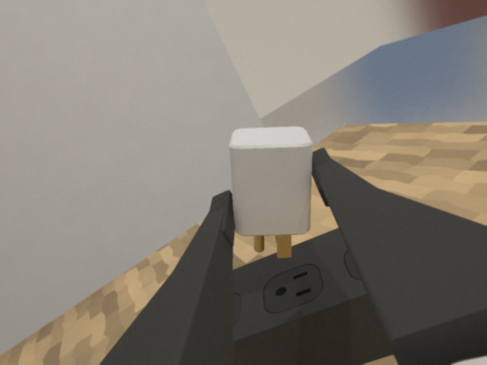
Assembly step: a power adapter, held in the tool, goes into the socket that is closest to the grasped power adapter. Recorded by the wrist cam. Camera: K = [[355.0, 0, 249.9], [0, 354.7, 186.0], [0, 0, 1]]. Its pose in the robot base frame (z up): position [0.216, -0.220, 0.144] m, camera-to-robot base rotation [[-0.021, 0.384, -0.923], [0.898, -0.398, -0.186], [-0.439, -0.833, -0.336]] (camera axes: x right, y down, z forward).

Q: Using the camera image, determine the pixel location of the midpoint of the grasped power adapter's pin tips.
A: (272, 249)

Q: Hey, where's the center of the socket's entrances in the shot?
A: (291, 287)

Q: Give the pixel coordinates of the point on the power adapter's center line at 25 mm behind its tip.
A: (271, 200)

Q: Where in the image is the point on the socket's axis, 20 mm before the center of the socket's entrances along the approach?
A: (274, 255)

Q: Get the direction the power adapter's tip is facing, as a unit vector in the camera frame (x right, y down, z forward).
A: [0.04, 0.93, 0.38]

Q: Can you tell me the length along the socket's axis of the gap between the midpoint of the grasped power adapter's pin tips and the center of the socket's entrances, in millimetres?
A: 23.2

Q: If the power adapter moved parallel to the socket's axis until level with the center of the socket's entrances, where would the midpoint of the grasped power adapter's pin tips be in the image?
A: (292, 287)

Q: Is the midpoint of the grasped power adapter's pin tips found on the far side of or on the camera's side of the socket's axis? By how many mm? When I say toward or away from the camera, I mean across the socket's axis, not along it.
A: 0.0 mm

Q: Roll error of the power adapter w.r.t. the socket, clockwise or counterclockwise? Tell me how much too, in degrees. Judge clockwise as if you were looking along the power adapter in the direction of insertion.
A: 0°

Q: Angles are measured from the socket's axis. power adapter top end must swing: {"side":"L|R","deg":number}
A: {"side":"L","deg":23}

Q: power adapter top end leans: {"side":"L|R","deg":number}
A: {"side":"R","deg":23}

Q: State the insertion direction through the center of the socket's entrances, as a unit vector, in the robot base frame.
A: [0.00, 0.00, -1.00]

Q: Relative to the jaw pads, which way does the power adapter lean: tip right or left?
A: left

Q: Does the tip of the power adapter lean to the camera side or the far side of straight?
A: It leans to the far side, by 5°.

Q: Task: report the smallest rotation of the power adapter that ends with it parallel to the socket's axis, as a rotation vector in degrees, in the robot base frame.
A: [24, 0, 0]
